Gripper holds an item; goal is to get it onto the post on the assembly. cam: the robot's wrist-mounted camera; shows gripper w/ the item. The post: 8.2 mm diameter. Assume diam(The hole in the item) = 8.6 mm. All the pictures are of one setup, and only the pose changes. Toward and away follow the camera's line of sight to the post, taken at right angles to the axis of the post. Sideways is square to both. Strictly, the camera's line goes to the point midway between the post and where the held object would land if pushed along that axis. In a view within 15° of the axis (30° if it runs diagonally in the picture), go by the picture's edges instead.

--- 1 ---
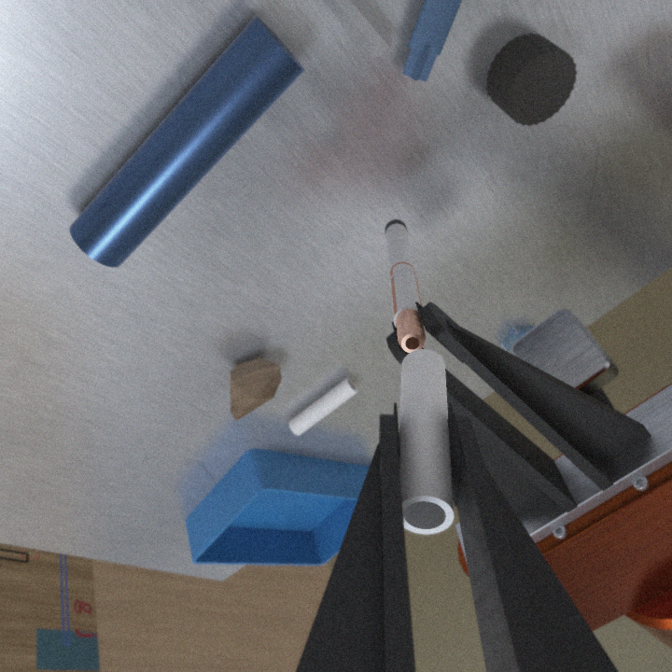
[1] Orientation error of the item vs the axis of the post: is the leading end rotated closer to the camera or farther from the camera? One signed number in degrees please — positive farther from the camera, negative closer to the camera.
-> -7
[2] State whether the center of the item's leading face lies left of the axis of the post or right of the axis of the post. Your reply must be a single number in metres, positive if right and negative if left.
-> 0.002
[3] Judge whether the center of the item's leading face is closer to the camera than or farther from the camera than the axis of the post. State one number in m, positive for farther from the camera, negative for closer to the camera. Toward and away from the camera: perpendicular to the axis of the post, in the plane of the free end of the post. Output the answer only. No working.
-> 0.003
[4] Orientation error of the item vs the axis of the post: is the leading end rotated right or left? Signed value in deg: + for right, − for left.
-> 5
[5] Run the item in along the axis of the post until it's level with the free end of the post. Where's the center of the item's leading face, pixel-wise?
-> [420, 350]
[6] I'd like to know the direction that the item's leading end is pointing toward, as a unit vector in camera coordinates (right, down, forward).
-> [0.11, -0.55, 0.83]

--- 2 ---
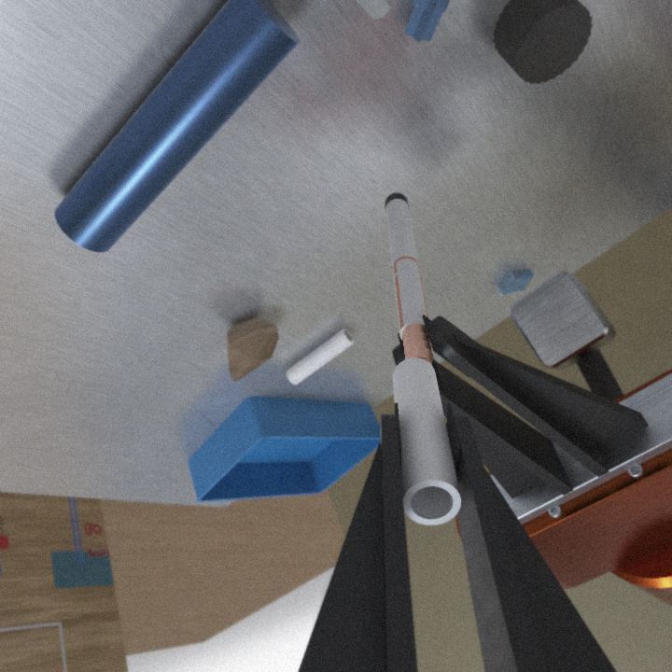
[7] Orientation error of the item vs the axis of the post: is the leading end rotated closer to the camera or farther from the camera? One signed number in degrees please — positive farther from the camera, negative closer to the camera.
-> 10
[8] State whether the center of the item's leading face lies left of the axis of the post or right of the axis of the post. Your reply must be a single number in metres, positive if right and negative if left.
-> -0.002
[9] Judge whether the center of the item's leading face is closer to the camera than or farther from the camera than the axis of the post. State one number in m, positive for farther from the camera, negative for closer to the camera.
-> 0.000
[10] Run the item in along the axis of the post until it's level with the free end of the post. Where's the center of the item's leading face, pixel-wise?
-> [412, 365]
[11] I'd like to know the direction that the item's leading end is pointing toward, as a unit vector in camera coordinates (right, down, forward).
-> [0.04, -0.44, 0.90]

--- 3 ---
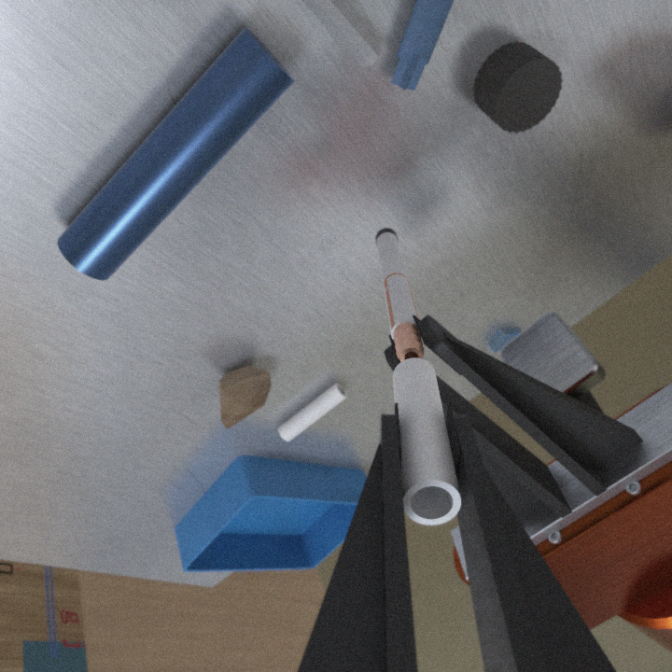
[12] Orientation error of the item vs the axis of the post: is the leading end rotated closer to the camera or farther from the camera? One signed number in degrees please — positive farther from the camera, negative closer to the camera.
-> 1
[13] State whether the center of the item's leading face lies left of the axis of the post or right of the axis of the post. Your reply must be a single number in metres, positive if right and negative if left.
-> 0.000
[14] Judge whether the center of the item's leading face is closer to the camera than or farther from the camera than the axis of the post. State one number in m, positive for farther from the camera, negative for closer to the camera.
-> 0.002
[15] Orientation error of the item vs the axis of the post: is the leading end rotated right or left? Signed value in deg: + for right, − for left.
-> 2
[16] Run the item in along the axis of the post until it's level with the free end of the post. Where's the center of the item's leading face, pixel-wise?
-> [411, 362]
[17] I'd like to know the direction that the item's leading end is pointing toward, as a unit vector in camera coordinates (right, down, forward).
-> [0.04, -0.44, 0.90]

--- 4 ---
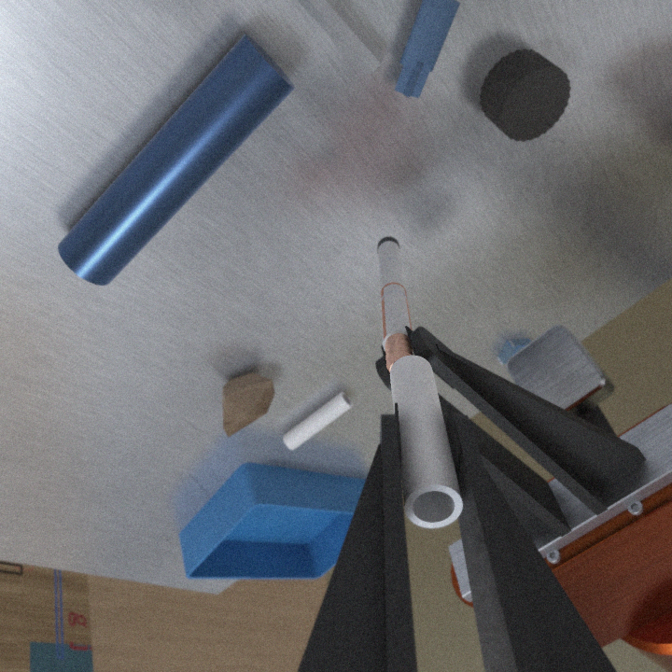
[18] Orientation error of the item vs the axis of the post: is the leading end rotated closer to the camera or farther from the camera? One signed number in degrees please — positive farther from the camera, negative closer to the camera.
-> -2
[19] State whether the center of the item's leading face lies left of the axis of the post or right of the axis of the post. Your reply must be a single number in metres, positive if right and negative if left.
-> 0.003
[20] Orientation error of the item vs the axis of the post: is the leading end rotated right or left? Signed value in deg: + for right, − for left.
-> -1
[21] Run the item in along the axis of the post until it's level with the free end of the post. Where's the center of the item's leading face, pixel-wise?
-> [410, 368]
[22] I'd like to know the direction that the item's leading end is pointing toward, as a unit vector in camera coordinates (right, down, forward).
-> [0.01, -0.47, 0.88]

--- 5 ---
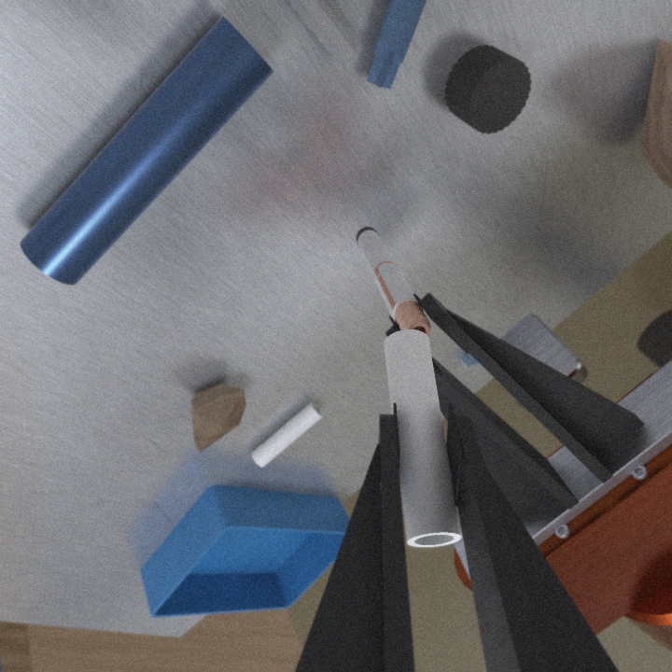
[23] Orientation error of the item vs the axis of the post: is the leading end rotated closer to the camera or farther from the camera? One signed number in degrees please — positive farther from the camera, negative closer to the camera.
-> -31
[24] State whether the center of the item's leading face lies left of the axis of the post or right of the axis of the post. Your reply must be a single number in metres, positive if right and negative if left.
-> -0.004
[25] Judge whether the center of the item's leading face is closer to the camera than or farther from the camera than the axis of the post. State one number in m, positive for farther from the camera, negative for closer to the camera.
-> -0.002
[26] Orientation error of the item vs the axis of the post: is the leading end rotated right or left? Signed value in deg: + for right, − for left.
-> 15
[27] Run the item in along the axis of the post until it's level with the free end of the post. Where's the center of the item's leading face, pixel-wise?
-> [402, 332]
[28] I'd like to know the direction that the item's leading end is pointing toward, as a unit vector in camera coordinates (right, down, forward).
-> [-0.06, -0.84, 0.55]

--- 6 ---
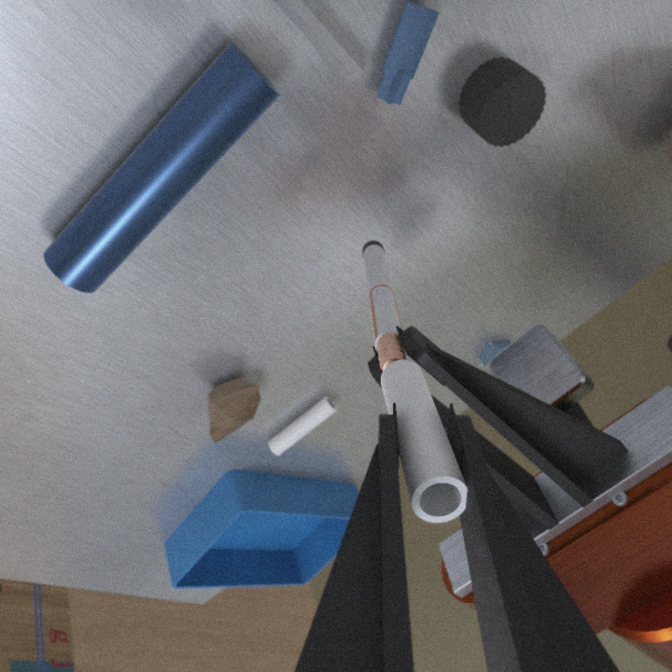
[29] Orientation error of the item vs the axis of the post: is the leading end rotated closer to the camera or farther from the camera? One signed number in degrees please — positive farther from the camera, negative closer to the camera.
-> 0
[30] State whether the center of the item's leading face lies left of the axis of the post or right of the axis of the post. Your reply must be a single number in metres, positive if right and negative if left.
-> 0.002
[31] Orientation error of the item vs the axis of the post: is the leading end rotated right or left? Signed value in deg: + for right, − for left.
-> -3
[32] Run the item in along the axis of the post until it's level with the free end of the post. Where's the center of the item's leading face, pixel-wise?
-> [399, 367]
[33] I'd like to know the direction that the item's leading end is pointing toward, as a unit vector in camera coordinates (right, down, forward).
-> [-0.06, -0.41, 0.91]

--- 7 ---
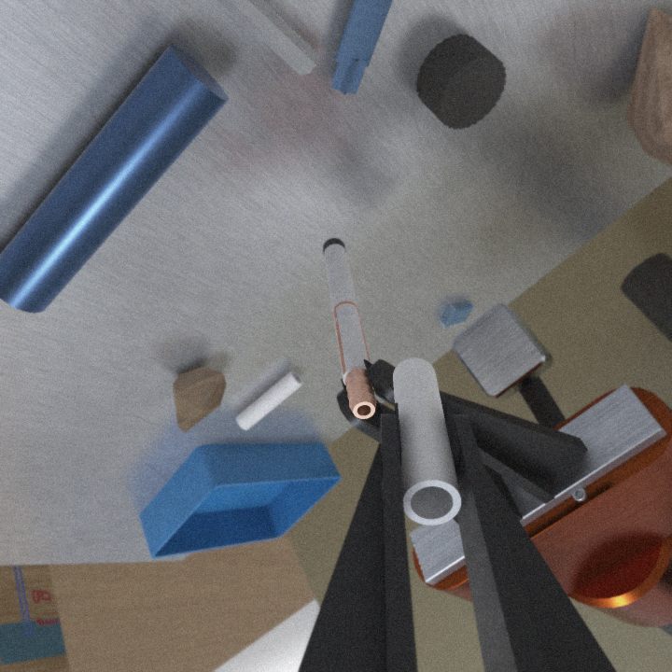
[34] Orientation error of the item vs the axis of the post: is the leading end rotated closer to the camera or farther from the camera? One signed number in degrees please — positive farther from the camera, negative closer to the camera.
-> 8
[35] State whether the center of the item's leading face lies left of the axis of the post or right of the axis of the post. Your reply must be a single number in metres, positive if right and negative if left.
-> 0.016
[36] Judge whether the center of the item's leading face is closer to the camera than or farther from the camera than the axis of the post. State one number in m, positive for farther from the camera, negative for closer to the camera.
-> -0.009
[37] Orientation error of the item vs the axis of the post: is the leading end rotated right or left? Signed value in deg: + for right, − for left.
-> 5
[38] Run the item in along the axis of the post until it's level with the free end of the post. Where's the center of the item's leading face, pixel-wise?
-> [413, 373]
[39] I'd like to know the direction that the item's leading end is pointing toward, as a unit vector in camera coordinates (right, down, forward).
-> [0.04, -0.44, 0.90]

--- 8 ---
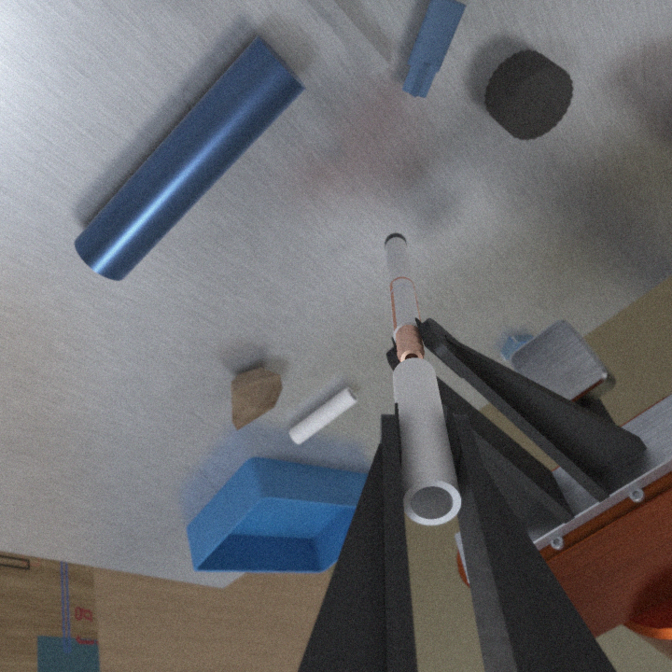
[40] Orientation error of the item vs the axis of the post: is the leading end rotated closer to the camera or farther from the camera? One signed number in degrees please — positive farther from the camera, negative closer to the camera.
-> 0
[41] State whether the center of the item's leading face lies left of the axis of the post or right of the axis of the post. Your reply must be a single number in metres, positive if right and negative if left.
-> 0.000
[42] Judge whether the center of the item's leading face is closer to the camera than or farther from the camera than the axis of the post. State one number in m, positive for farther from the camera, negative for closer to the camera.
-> 0.000
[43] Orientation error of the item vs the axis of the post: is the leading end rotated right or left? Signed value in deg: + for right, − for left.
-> 0
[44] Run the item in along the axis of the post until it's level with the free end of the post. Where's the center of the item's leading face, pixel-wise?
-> [411, 359]
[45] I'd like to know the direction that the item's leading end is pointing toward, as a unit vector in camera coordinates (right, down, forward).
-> [0.04, -0.44, 0.90]
